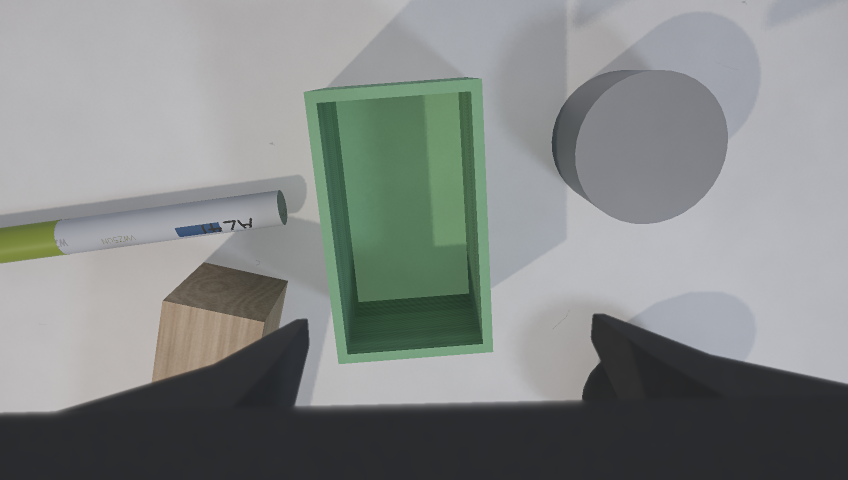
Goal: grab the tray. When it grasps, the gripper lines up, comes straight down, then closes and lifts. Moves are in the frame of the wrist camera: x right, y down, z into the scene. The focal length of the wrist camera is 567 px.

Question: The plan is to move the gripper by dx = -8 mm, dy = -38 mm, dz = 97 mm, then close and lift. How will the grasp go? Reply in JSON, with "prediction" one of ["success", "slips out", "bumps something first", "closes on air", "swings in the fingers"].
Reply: {"prediction": "bumps something first"}

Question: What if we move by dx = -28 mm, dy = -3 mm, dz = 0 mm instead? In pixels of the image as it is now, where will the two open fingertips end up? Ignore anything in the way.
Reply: (194, 317) and (478, 312)

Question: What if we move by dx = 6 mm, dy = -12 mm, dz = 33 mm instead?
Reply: (350, 273) and (579, 269)

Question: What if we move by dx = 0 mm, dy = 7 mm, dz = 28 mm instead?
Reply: (327, 339) and (564, 335)

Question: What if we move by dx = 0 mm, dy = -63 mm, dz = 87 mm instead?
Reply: (352, 140) and (528, 139)

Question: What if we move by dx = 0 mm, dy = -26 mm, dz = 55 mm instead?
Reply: (341, 229) and (544, 226)

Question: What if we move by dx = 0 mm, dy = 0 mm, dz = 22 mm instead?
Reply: (324, 319) and (569, 314)

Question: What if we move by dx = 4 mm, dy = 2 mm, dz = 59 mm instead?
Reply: (352, 308) and (552, 305)
